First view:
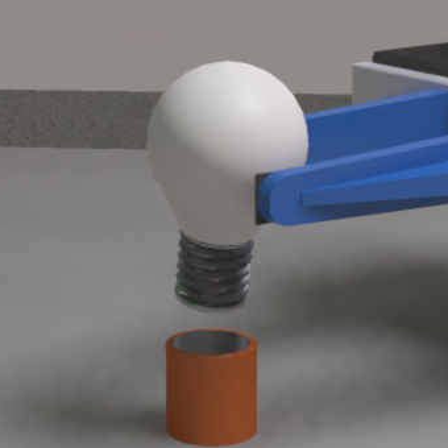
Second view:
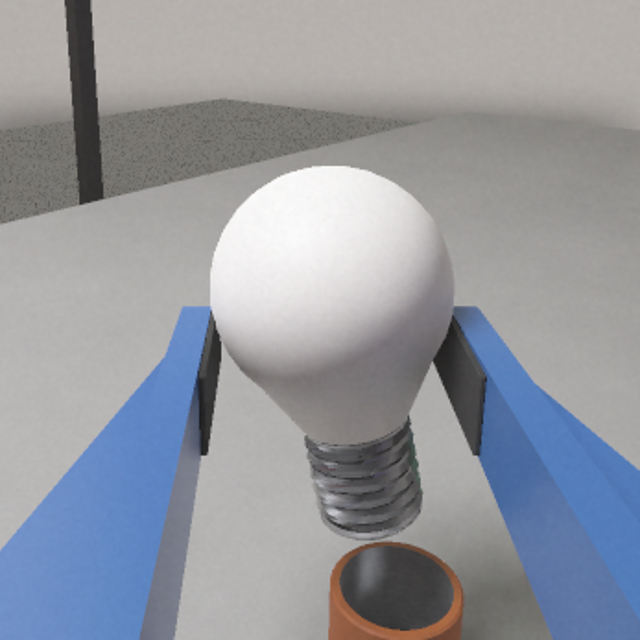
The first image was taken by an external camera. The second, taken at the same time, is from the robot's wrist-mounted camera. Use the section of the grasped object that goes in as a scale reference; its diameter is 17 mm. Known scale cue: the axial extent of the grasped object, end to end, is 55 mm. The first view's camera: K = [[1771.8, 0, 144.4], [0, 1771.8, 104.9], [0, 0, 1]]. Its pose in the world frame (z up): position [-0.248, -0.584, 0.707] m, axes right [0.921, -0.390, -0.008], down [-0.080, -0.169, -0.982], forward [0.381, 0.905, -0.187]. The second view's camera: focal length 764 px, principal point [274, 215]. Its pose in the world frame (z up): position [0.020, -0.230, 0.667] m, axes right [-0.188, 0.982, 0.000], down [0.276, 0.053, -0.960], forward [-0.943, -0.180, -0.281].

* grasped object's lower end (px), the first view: [210, 297]
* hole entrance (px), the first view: [211, 342]
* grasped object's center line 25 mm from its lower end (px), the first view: [221, 196]
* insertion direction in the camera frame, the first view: [0.01, 0.98, 0.19]
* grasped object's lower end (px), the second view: [371, 506]
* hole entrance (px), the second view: [396, 585]
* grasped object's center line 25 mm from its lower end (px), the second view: [345, 366]
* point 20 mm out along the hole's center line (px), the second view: [402, 477]
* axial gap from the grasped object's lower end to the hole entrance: 12.3 mm
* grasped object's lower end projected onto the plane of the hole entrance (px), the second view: [368, 570]
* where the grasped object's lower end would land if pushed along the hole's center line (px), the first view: [210, 349]
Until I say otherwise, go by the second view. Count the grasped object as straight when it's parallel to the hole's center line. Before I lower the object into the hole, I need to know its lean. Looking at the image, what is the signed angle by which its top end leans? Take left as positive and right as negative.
11°
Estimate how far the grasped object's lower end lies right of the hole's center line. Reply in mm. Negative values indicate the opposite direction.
-4.5
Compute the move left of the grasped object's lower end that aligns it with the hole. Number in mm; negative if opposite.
-4.5
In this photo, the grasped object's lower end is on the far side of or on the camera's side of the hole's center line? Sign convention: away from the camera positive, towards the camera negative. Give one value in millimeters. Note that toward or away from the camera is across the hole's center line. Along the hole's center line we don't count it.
+2.4
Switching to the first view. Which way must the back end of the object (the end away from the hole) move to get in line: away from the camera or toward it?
Away from the camera
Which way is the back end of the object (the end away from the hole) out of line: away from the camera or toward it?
Toward it
